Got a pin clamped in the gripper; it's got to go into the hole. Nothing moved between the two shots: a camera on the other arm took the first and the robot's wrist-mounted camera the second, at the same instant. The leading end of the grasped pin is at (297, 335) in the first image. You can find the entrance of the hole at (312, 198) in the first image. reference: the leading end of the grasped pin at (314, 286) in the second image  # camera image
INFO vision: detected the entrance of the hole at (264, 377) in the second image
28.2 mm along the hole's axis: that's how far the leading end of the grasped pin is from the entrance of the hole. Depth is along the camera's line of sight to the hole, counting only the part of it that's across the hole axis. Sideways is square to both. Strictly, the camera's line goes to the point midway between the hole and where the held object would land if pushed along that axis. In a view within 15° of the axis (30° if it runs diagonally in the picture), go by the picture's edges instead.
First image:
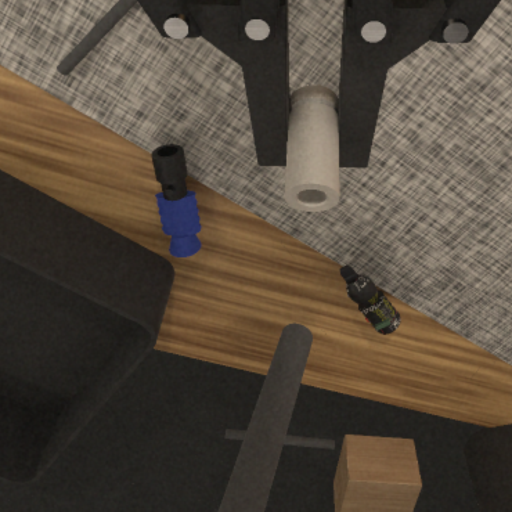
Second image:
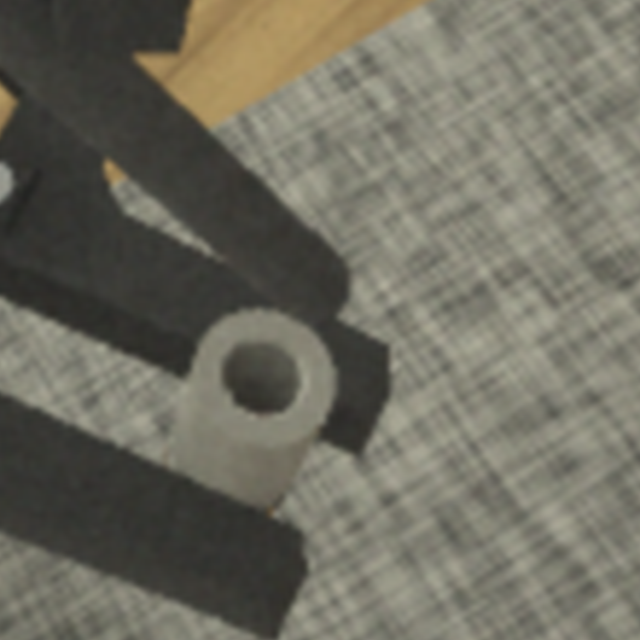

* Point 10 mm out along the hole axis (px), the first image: (311, 242)
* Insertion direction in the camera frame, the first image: [0.03, -0.80, 0.60]
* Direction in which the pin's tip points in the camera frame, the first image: [0.22, -0.42, 0.88]
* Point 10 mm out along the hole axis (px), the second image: (280, 337)
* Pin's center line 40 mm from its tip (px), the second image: (59, 53)
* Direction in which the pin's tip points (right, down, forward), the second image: [0.50, 0.46, 0.73]
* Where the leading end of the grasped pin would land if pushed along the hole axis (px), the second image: (264, 404)
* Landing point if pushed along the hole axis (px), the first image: (301, 200)
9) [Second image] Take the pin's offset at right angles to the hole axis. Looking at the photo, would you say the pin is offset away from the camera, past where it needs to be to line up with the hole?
No
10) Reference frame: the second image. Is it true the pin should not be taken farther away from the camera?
No
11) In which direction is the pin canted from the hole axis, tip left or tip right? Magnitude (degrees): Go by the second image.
Right, 28 degrees
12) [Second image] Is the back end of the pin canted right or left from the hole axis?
Left
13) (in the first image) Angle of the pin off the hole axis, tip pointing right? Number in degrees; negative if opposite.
12
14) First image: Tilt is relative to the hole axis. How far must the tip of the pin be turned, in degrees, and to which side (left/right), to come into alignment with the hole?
12 degrees, left
